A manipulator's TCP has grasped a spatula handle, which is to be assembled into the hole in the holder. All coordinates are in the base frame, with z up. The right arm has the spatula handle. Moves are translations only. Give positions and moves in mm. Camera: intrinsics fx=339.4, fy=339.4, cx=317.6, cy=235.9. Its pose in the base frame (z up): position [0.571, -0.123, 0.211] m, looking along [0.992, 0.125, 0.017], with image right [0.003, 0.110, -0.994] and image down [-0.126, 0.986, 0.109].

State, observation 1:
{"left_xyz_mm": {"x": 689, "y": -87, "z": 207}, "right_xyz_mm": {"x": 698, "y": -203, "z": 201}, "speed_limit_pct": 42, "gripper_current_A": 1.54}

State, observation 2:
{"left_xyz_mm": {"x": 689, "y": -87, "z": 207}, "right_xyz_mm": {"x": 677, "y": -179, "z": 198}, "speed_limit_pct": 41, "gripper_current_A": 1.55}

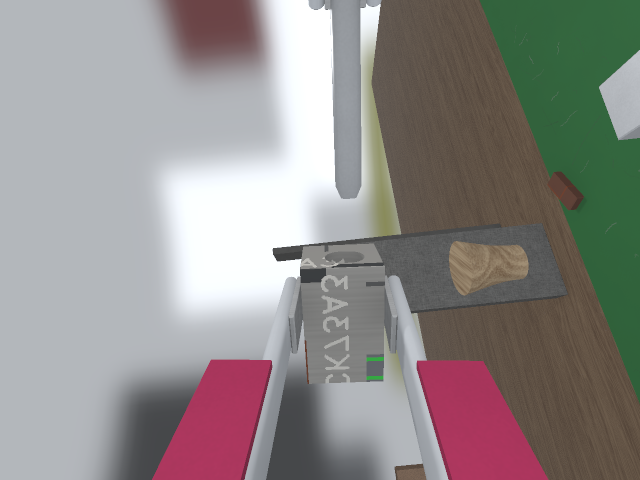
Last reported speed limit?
41%
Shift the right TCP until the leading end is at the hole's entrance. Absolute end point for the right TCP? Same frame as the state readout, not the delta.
{"x": 681, "y": -159, "z": 201}
